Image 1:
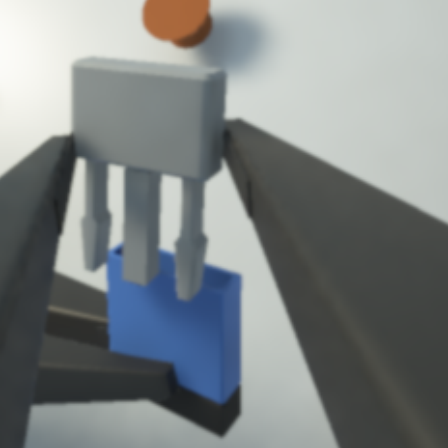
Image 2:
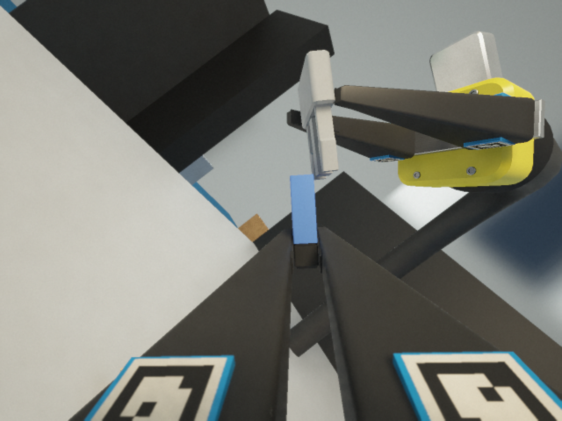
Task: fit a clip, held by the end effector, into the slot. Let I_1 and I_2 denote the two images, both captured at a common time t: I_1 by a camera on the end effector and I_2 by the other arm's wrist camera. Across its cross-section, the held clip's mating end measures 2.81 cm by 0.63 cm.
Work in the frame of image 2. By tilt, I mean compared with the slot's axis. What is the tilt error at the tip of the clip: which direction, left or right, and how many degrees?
Right, 4°
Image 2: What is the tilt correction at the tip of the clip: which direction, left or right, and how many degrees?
Left, 4°
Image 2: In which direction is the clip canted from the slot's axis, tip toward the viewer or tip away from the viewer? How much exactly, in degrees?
1° toward
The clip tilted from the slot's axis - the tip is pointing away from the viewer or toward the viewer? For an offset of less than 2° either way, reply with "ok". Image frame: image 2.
ok
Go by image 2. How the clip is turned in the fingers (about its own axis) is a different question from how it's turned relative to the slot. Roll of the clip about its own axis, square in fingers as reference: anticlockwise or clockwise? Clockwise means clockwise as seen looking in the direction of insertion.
Clockwise
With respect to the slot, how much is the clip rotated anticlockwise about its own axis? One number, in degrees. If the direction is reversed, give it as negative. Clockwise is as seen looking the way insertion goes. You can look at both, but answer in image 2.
8
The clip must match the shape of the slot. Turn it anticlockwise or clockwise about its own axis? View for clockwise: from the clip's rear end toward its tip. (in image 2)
Clockwise
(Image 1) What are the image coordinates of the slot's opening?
(170, 263)
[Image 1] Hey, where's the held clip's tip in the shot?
(140, 278)
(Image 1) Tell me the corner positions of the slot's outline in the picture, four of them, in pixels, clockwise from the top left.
(111, 252), (128, 241), (235, 275), (219, 289)
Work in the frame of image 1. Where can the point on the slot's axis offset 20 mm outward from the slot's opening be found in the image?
(168, 180)
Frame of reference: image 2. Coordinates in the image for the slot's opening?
(301, 179)
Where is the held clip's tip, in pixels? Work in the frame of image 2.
(324, 175)
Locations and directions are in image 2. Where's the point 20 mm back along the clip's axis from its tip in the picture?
(318, 130)
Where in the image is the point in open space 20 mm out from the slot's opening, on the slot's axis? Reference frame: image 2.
(299, 133)
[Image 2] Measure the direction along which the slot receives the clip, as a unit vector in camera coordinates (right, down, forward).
[0.06, 1.00, 0.00]
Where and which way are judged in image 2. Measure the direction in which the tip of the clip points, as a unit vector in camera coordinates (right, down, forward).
[0.12, 0.99, -0.03]
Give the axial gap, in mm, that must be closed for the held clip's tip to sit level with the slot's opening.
0.8 mm
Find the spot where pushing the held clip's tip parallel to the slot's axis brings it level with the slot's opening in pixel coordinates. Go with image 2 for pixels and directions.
(324, 177)
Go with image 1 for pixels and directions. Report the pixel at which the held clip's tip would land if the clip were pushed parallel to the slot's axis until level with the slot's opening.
(140, 281)
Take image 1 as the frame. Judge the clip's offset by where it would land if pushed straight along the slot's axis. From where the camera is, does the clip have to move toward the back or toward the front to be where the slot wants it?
back
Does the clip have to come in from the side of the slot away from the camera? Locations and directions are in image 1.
No
